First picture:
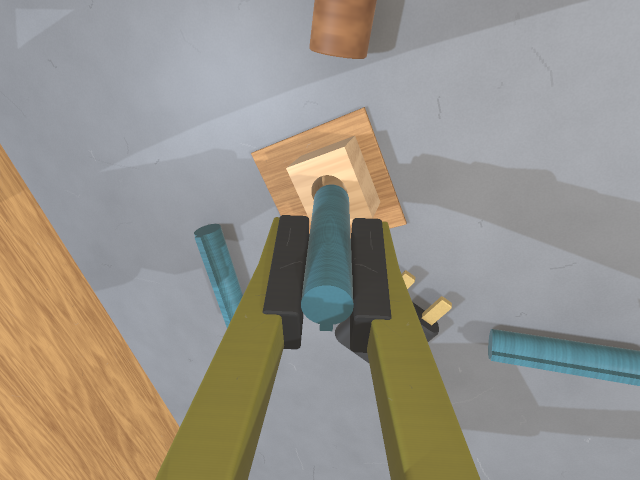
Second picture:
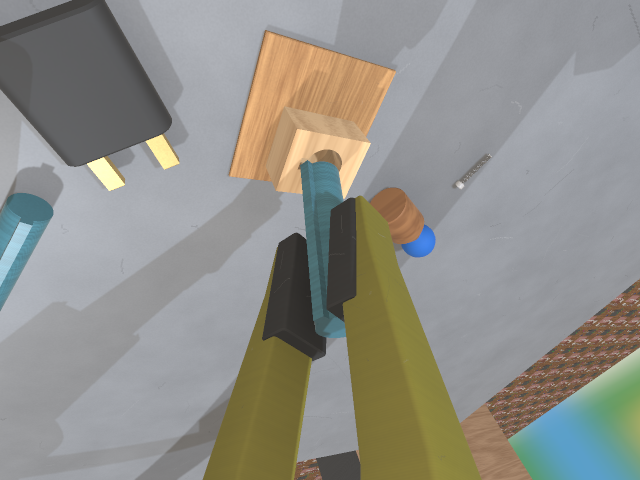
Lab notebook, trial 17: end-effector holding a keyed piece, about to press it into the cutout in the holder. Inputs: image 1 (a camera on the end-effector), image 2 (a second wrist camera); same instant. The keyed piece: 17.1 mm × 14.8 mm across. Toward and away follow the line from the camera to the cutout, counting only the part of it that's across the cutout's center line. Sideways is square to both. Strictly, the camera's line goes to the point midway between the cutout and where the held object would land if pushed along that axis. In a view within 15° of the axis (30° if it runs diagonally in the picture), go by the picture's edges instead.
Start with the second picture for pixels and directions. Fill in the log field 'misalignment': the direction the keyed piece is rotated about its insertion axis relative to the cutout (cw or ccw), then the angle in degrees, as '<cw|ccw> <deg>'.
cw 26
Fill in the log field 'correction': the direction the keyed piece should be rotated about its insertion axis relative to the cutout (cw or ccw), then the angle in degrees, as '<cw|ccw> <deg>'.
ccw 26
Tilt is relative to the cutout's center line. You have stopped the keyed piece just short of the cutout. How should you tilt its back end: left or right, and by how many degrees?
Right, 15°
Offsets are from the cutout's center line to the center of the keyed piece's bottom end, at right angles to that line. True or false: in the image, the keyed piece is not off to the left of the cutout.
False
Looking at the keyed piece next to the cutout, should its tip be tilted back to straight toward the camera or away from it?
Its tip should be tilted back away from the camera.
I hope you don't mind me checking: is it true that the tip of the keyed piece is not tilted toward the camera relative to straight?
No
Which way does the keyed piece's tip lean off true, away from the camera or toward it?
Toward
